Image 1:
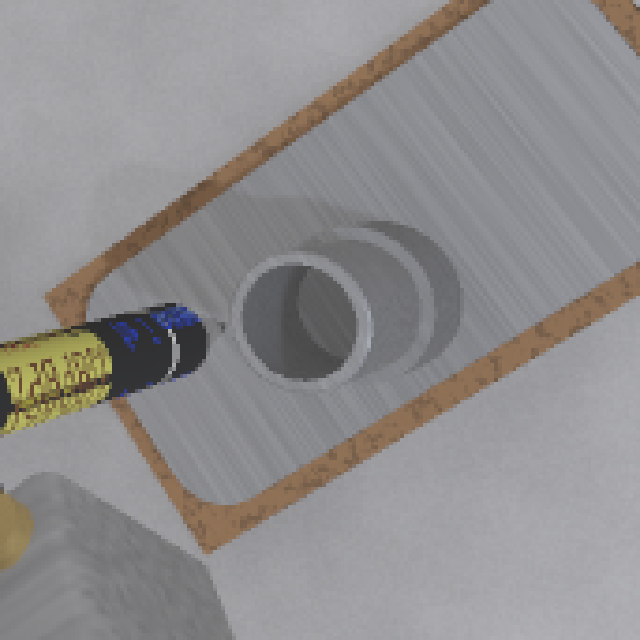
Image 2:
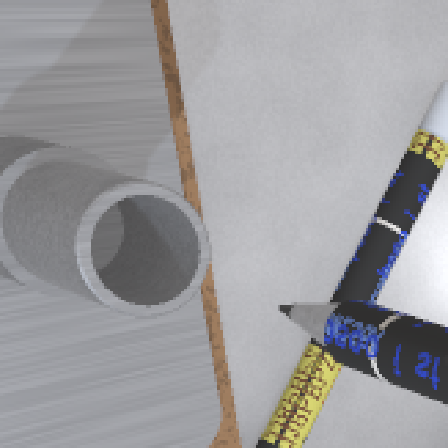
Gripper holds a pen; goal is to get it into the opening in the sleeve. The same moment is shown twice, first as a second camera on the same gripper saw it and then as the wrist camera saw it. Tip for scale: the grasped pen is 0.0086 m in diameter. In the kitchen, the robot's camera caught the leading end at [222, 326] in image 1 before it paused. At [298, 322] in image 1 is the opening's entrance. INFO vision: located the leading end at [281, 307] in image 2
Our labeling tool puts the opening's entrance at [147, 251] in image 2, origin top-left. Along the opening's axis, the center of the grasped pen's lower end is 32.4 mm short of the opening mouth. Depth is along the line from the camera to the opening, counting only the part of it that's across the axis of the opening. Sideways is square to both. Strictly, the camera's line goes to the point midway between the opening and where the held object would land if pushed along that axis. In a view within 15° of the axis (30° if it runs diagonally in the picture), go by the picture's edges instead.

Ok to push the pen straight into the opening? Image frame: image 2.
Yes. It's lined up and straight, so slide it straight in.
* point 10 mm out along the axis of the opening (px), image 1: [274, 329]
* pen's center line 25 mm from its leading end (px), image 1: [143, 348]
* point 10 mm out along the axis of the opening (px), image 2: [181, 262]
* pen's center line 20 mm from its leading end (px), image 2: [371, 339]
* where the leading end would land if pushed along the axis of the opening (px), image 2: [161, 266]
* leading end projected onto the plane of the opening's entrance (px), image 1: [305, 302]
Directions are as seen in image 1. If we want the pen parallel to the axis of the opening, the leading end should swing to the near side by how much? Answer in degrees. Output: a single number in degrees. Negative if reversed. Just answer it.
0
